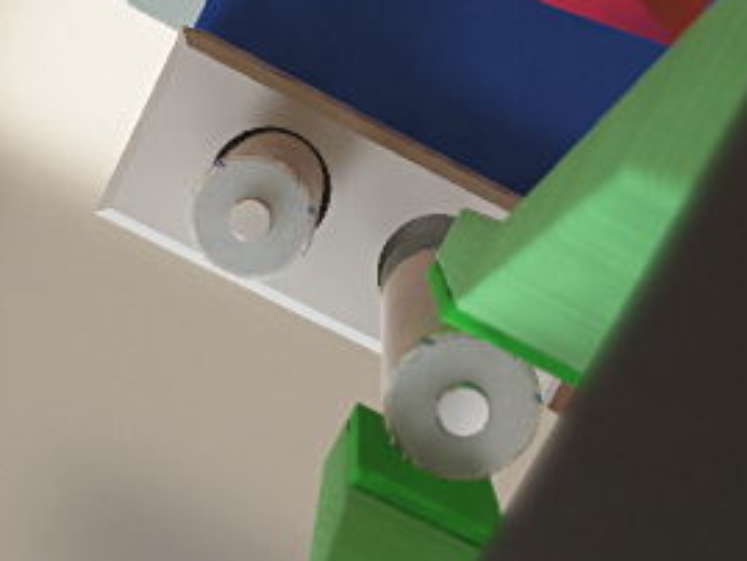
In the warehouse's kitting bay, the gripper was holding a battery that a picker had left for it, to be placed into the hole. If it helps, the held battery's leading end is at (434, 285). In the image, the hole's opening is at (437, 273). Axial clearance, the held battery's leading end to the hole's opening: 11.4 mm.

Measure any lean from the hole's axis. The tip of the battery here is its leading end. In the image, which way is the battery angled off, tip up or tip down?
Tip up

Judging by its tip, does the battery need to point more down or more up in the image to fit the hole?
down

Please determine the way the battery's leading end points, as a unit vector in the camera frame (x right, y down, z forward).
[-0.02, -0.24, 0.97]

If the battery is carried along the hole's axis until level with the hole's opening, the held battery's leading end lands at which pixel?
(429, 269)
